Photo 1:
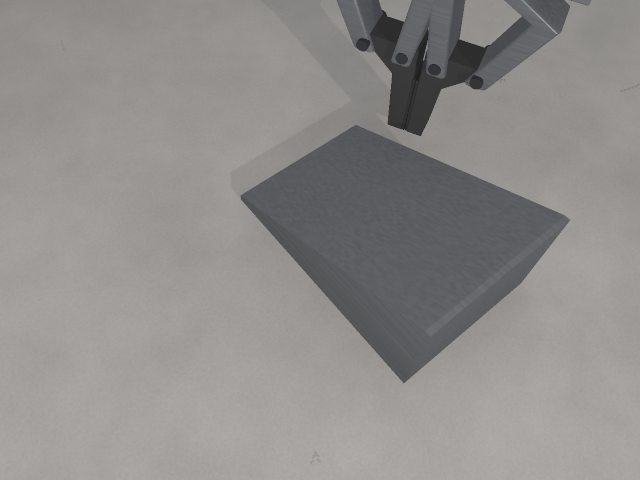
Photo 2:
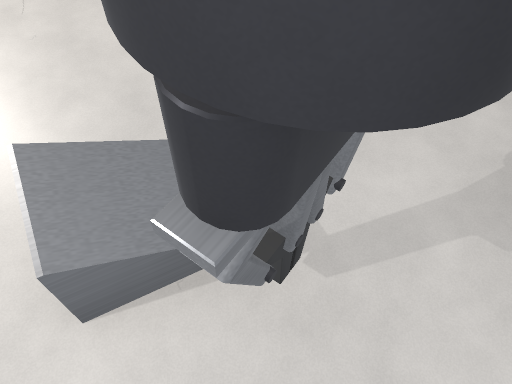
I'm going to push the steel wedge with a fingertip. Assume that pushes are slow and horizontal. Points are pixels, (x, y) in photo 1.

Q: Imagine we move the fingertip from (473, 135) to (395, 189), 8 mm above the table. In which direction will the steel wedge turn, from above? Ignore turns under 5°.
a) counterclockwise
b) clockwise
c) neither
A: a
